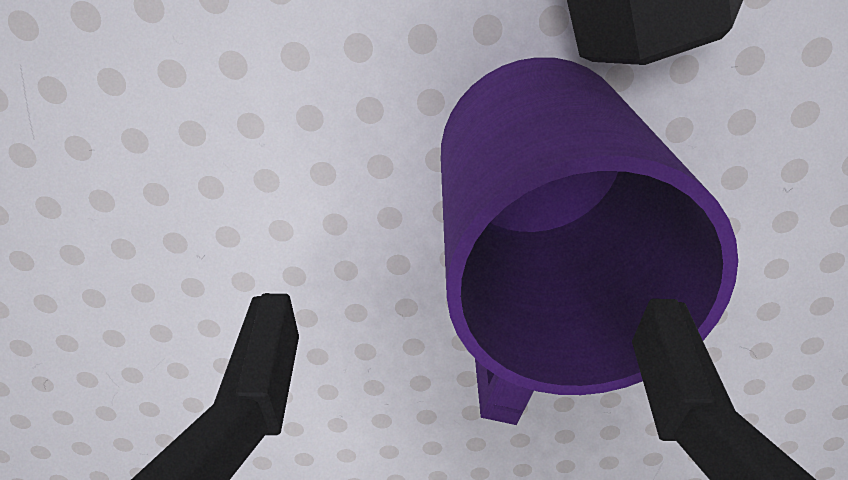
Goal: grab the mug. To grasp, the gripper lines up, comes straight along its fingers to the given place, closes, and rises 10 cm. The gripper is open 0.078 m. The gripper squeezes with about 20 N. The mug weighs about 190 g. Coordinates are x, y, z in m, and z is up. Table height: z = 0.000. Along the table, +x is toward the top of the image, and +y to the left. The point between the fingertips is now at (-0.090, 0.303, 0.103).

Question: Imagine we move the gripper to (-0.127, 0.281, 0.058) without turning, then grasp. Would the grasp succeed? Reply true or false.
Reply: true

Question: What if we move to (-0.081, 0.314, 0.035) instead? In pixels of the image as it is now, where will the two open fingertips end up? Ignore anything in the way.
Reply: (298, 161) and (545, 164)

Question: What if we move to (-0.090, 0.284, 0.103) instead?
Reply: (378, 315) and (723, 320)

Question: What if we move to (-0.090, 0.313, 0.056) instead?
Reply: (293, 218) and (559, 222)
